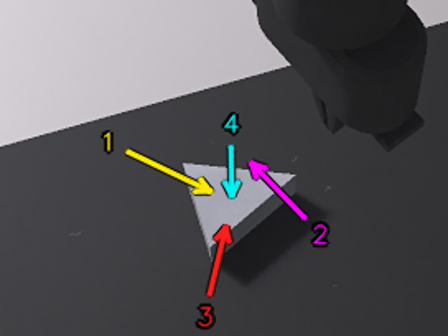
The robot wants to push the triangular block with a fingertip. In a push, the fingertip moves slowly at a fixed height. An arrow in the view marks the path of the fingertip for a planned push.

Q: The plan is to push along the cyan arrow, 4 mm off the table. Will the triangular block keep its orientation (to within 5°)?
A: Yes.

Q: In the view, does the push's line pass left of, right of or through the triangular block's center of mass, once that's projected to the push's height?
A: Through it

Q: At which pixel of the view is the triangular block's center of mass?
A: (230, 203)

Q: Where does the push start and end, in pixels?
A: From (231, 146) to (231, 195)
